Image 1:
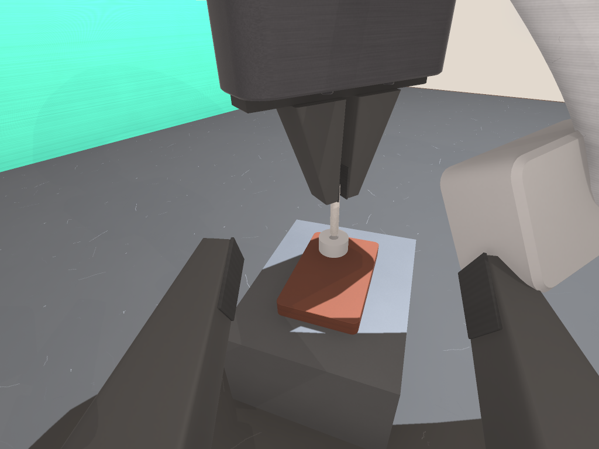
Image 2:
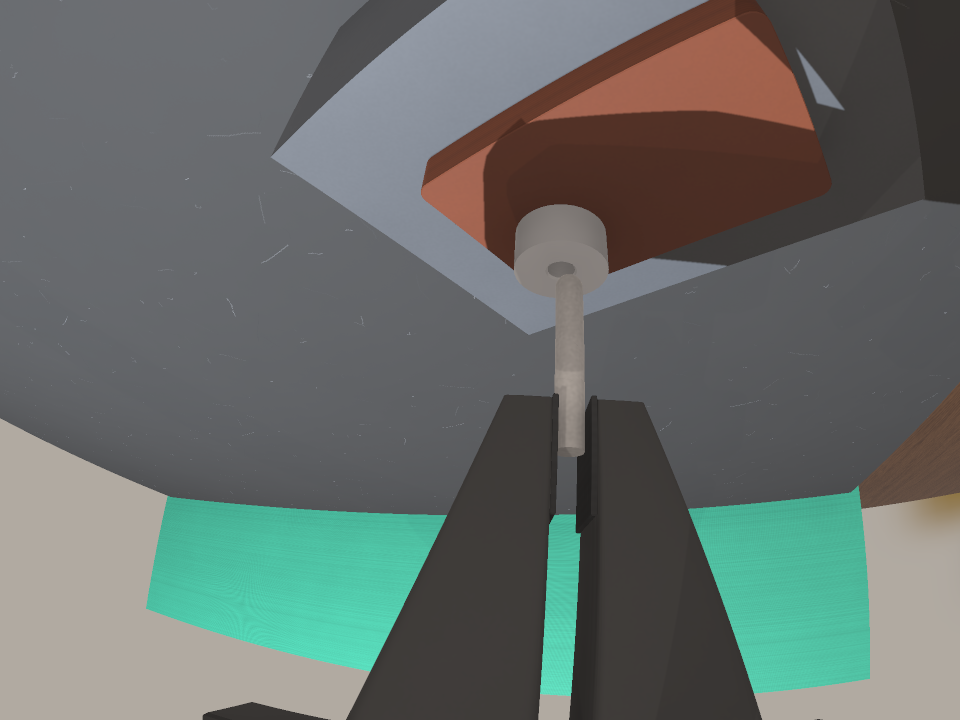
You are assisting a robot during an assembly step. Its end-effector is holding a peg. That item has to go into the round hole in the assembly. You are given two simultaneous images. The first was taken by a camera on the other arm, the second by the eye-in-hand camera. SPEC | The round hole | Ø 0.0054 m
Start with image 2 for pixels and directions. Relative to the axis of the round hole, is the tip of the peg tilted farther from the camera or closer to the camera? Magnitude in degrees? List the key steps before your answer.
If it were straight, the peg would be seen about 53° from end-on
It's seen about 53° from end-on
Its back end leans 53 - 53 = 0°
=> 0 degrees
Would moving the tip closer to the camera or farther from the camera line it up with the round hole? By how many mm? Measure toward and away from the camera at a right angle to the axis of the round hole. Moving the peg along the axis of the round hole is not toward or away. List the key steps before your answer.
Image 2: tip at x=569, y=276, round hole at x=561, y=271
Image 1: tip at x=334, y=235, round hole at x=333, y=236
Let g be the gap along the axis, d the offset away from image 2's camera, and s the offset to the right in image 2
s ≈ 1.5 mm
In image 2 it looks 1.0 mm out along the axis: 0.8 g + 0.61 d - 0.01 s = 1.0
In image 1 it looks 0.2 mm across the axis (right is positive): -0.68 d - 0.73 s = 0.2
Solving: g = 2.7 mm, d = -1.9 mm
=> Farther, 1.9 mm
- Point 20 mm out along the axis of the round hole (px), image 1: x=334, y=209
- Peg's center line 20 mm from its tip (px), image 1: x=334, y=207
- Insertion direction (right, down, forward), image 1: [0.03, 0.84, 0.55]
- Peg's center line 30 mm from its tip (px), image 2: x=569, y=423
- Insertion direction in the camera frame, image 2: [0.08, -0.88, 0.46]
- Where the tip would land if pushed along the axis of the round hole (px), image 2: x=568, y=265
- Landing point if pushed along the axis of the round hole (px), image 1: x=333, y=239
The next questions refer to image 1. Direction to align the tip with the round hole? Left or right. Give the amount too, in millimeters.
Left, 0.2 mm
